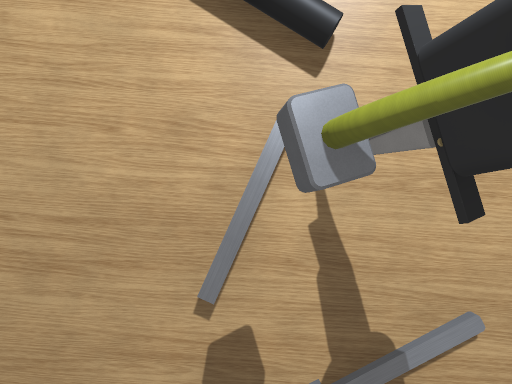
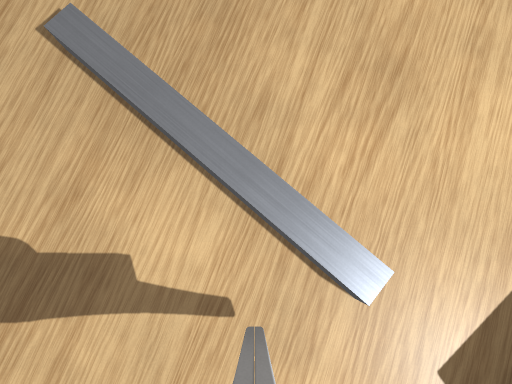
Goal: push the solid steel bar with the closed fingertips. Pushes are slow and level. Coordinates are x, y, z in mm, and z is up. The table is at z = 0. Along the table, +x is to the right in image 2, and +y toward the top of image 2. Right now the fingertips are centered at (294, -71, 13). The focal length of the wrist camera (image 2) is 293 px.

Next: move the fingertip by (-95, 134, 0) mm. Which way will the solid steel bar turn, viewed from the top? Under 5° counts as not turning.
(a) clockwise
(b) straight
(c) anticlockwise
b

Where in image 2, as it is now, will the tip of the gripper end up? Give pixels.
(59, 37)

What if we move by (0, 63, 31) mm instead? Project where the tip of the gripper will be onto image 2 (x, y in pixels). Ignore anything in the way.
(254, 157)

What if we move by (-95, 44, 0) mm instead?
(33, 223)

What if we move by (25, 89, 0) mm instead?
(308, 124)
